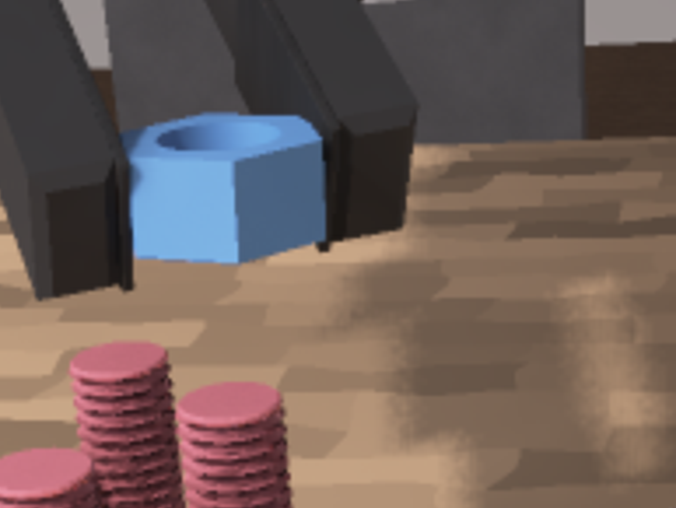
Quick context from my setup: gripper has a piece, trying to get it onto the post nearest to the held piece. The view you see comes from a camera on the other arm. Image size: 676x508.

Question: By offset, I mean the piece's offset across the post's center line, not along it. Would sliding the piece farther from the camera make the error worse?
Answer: No

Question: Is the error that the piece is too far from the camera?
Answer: No

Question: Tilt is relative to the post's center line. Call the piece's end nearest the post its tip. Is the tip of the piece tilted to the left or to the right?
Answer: The tip is tilted to the left.

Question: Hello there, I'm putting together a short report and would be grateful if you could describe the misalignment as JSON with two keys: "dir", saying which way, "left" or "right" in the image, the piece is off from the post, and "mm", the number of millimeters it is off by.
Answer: {"dir": "right", "mm": 1.7}
